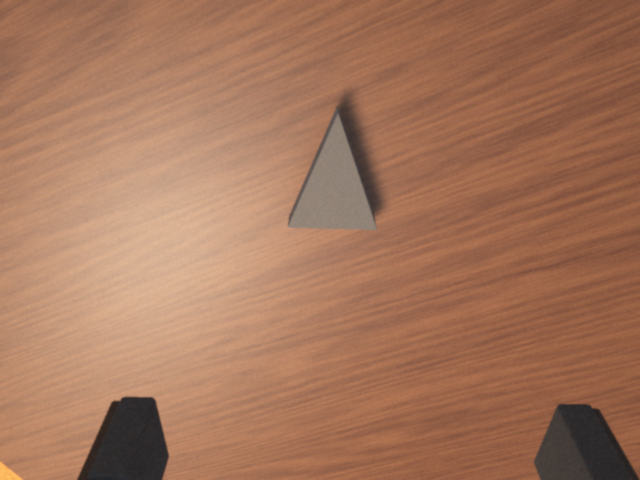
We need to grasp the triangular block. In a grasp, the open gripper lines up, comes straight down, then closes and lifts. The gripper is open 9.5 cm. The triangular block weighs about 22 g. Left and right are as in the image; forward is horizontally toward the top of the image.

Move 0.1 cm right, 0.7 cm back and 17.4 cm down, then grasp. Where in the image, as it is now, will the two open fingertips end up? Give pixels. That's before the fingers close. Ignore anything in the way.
[252, 167] and [423, 171]

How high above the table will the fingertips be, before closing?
0.5 cm

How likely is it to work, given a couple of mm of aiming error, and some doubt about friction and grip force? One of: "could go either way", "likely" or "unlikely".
likely
